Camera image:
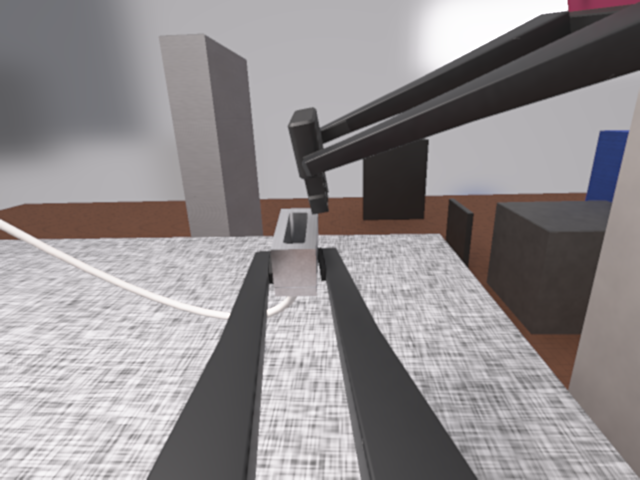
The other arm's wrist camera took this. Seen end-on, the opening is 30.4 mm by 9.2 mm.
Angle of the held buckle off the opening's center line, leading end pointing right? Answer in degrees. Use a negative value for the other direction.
+10

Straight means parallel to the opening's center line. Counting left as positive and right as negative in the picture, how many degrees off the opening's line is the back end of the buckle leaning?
10°

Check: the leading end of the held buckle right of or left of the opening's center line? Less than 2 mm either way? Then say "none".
right

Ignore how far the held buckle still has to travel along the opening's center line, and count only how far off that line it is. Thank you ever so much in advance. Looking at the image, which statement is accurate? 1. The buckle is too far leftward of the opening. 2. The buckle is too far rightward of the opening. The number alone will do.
2

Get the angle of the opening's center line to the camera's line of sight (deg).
63°

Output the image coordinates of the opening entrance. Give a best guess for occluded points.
[296, 226]

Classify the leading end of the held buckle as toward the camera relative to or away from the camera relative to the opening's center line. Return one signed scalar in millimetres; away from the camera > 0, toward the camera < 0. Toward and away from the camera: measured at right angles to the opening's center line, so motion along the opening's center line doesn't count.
+15

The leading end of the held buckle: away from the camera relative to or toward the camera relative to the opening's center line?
away

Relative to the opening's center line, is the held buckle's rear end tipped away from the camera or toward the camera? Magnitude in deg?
away, 1°

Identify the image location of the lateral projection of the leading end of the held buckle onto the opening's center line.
[296, 216]

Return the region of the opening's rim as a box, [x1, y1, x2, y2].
[282, 212, 308, 243]

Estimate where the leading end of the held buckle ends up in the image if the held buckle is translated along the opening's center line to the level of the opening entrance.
[321, 211]

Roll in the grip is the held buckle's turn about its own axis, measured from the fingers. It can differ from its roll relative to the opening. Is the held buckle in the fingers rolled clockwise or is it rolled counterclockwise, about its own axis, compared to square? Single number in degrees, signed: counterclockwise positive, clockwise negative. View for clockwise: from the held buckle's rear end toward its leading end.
0

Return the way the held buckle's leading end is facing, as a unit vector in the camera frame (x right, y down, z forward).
[0.18, 0.86, 0.48]

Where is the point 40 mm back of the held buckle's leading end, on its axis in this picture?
[302, 115]
